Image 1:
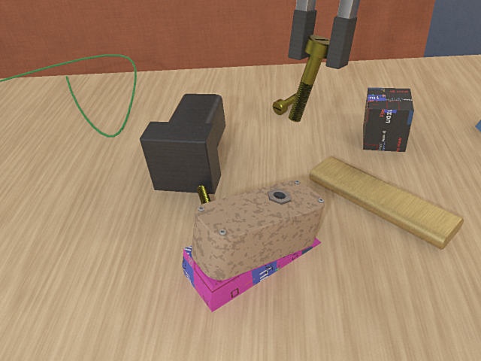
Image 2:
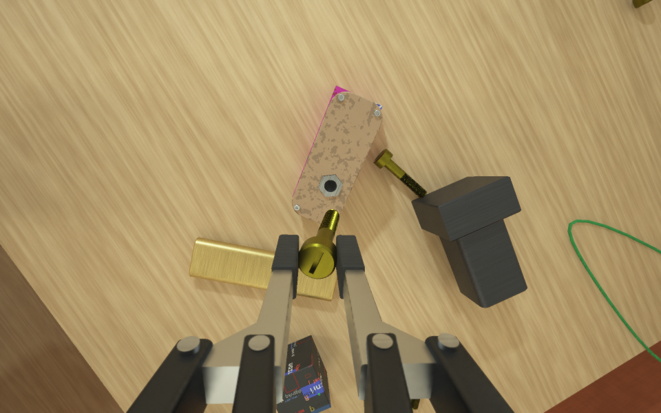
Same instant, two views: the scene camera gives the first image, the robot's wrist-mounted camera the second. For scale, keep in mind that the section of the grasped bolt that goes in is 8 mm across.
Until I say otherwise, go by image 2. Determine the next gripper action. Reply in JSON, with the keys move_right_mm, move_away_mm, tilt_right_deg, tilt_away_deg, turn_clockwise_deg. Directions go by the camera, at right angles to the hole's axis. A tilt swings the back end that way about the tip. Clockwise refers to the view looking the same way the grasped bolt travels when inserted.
{"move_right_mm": -1.8, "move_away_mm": -0.7, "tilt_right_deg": 7, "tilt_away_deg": 0, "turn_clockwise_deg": 0}
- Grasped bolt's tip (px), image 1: (294, 119)
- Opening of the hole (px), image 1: (279, 195)
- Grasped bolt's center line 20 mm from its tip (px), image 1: (304, 88)
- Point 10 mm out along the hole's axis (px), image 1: (282, 182)
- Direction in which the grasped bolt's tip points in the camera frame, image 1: [-0.23, 0.79, 0.56]
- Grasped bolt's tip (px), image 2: (332, 215)
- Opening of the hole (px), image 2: (330, 186)
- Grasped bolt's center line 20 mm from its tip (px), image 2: (326, 231)
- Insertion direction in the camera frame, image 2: [0.02, -0.33, 0.94]
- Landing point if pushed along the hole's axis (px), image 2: (333, 187)
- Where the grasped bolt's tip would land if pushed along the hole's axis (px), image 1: (277, 193)
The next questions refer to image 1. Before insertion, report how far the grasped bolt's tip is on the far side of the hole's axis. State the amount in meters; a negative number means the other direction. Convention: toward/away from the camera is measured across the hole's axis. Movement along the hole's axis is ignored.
0.0014
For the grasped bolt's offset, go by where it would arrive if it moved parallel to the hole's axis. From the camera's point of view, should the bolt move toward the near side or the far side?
Toward the near side.
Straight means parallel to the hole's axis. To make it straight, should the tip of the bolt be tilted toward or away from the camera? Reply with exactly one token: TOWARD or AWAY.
TOWARD
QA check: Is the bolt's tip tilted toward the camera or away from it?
The tip is tilted 2° away from the camera.
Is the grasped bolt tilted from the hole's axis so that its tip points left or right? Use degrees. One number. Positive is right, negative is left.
-6
